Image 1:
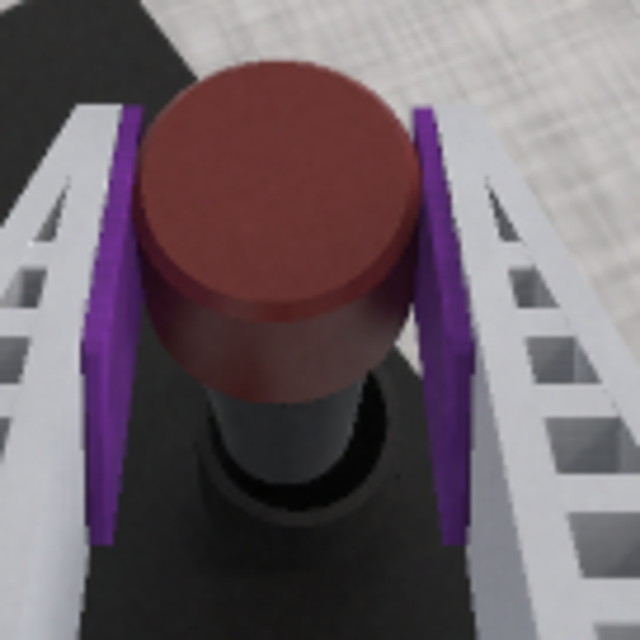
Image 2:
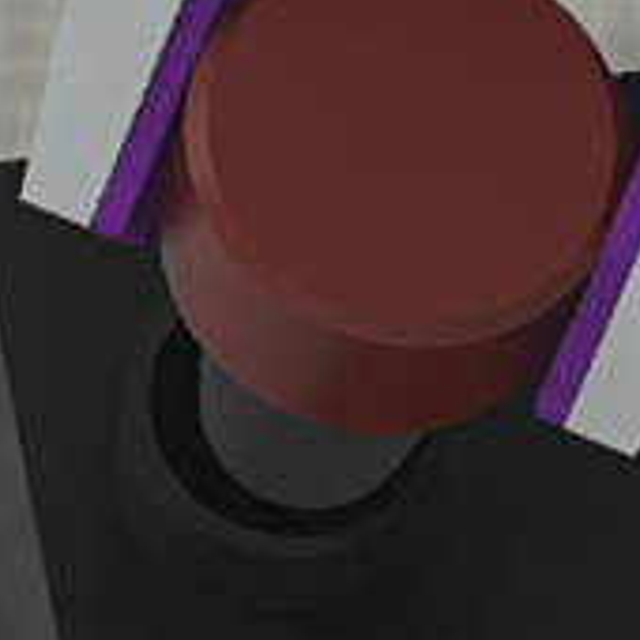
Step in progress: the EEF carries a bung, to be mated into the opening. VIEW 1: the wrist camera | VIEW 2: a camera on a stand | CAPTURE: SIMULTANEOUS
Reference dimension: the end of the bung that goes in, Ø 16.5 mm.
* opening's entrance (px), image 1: (297,416)
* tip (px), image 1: (286,414)
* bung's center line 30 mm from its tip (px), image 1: (278,235)
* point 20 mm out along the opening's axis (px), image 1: (299,302)
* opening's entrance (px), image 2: (290,403)
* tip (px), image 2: (306,408)
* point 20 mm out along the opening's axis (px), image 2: (330,266)
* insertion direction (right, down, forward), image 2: [-0.03, 0.36, 0.93]
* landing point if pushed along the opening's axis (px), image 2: (305,411)
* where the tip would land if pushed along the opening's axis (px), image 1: (286,416)
